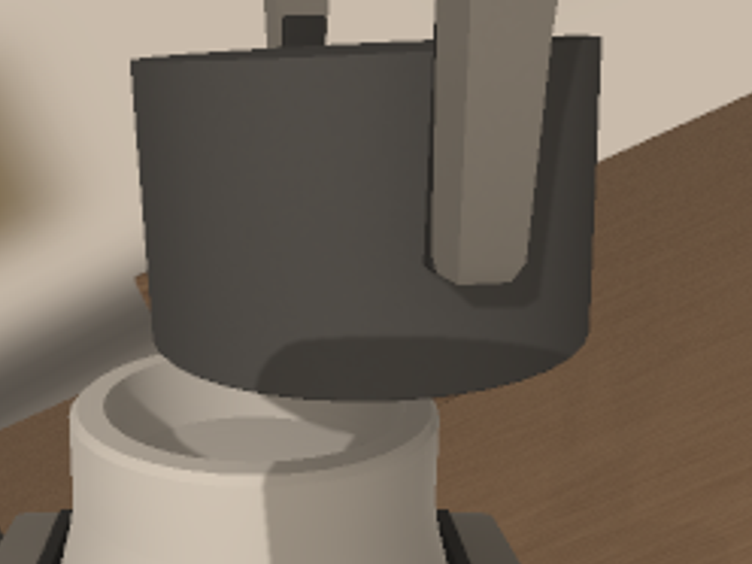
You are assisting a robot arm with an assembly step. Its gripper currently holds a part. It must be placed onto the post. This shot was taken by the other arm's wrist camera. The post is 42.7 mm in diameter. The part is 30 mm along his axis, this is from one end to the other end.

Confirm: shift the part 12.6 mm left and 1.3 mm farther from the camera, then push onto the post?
No. Tilt the part's tail end 3 degrees right, pivoting on its leading end. Then make that move, and push it straight on.

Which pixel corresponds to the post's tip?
(254, 397)

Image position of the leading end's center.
(364, 322)

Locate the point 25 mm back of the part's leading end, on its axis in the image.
(360, 96)

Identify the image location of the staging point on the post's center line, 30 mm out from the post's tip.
(254, 140)

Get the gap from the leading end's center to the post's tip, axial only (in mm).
9.9 mm

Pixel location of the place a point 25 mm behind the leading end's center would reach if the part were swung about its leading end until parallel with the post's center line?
(371, 95)

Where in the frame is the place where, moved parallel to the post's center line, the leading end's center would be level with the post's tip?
(362, 404)

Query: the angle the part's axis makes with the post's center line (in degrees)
3 degrees
